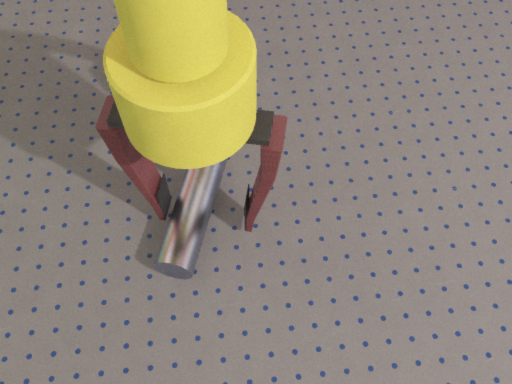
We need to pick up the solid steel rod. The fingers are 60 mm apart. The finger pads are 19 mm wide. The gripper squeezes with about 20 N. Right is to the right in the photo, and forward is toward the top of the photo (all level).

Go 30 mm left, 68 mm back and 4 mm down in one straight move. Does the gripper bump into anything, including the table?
No
